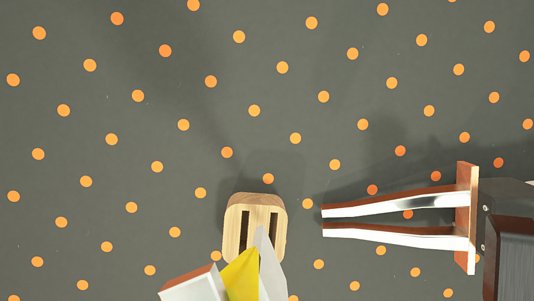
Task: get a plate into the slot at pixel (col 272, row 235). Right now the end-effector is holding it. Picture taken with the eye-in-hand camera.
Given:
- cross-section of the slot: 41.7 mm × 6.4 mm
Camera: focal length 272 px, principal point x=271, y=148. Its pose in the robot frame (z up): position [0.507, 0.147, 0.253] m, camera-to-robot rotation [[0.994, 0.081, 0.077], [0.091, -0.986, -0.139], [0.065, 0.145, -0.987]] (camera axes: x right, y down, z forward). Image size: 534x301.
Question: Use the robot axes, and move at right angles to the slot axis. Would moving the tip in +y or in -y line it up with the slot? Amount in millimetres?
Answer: 9.2 mm -y
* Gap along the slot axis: 46.2 mm
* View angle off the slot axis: 26 degrees
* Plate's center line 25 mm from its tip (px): x=270, y=268
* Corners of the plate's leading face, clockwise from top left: x=255, y=227, x=263, y=224, x=286, y=279, x=278, y=282
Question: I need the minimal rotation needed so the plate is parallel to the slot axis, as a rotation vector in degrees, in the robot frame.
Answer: [9, 5, 0]
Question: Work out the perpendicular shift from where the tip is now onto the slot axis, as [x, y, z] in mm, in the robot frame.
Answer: [4.7, -9.2, 0.0]
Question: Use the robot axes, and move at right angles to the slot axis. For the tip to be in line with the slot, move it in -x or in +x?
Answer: +x
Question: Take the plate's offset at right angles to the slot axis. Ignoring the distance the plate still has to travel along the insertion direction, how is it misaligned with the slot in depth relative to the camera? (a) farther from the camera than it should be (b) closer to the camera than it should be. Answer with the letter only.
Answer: b
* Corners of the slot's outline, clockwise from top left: x=270, y=212, x=278, y=212, x=273, y=258, x=266, y=257
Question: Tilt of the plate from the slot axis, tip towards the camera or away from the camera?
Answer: Away
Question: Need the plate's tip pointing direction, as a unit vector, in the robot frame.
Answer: [0.08, -0.16, -0.98]
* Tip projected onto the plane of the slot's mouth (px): x=267, y=225
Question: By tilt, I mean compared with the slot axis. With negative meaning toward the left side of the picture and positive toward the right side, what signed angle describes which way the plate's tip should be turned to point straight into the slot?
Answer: -3°
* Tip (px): x=271, y=253
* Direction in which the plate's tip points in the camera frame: [0.00, 0.02, 1.00]
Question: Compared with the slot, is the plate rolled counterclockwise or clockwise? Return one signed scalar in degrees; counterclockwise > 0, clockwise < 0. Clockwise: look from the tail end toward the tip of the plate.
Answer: 27
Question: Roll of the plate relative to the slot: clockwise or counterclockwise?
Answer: Counterclockwise
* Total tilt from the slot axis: 10 degrees
